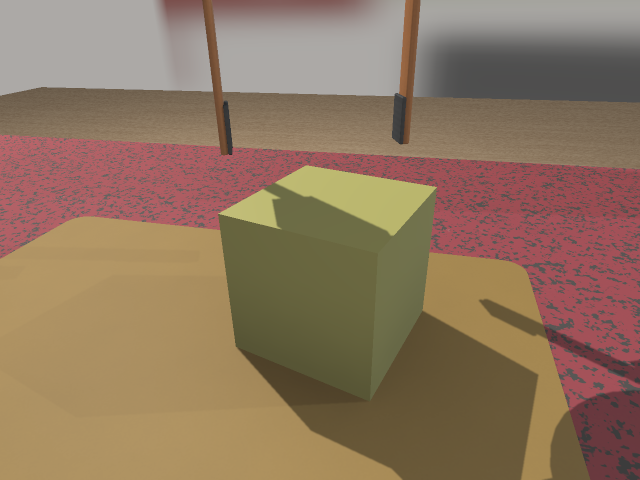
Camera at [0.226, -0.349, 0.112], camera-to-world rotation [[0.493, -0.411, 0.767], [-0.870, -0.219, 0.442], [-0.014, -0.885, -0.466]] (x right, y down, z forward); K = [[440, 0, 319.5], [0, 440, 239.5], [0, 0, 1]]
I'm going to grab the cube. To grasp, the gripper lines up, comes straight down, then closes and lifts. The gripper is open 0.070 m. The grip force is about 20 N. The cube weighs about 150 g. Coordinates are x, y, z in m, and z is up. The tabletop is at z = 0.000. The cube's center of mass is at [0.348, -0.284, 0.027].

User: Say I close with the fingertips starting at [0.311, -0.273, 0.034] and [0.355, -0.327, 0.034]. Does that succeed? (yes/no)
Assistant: no
